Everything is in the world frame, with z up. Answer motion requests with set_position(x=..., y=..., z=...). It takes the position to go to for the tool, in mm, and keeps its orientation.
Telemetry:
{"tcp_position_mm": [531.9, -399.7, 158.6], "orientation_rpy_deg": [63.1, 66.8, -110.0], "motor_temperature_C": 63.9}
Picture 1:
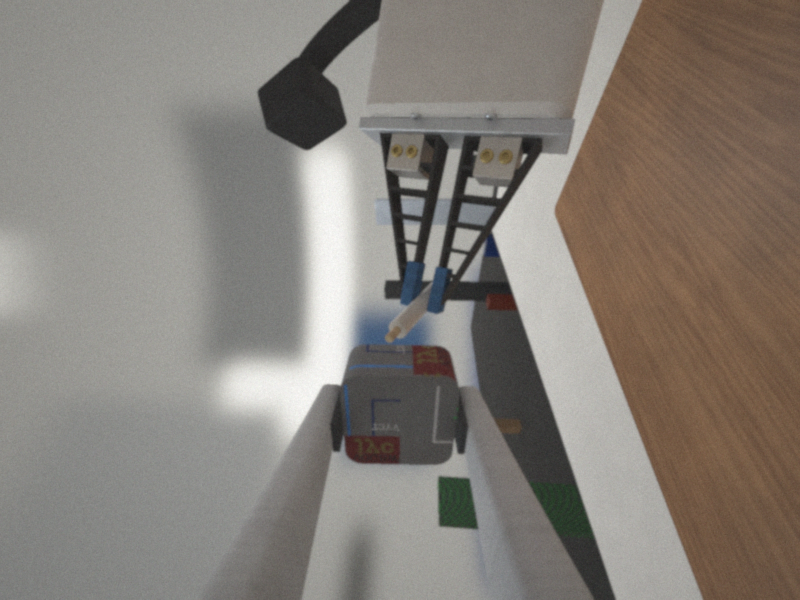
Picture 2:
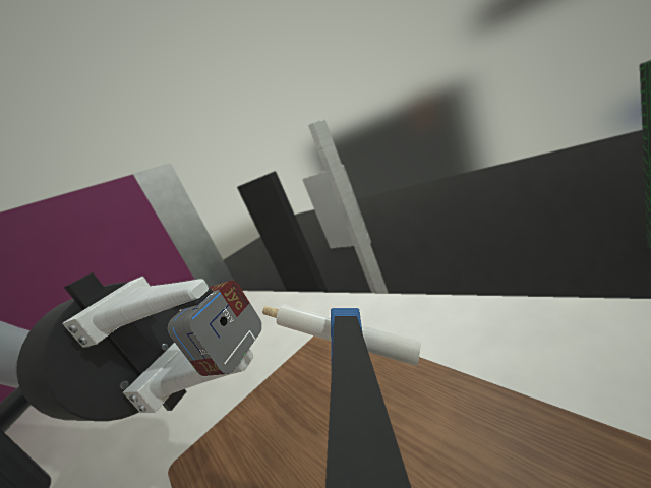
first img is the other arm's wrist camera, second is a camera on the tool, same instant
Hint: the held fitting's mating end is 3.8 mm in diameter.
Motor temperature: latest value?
63.9 C
